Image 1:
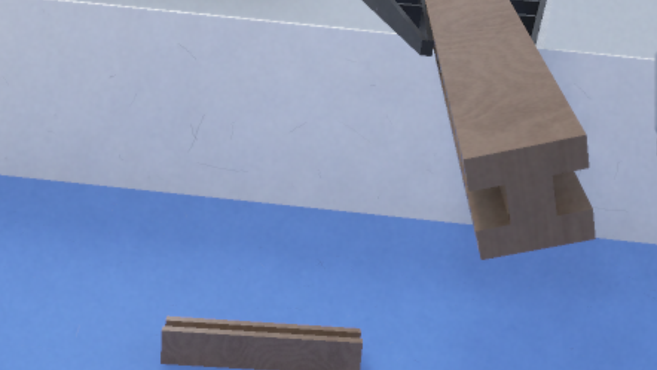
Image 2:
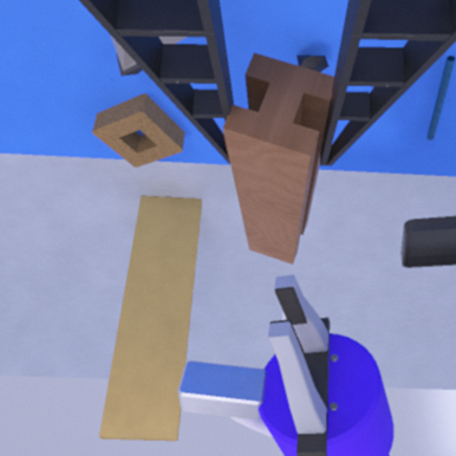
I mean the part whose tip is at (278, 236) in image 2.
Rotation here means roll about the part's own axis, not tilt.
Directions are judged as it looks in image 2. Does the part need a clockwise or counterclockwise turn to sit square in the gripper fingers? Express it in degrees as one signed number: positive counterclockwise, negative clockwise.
18
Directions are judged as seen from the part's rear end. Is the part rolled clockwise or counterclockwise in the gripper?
Clockwise
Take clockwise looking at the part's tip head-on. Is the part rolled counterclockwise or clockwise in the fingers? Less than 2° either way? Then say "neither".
Counterclockwise
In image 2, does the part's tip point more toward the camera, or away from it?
Away
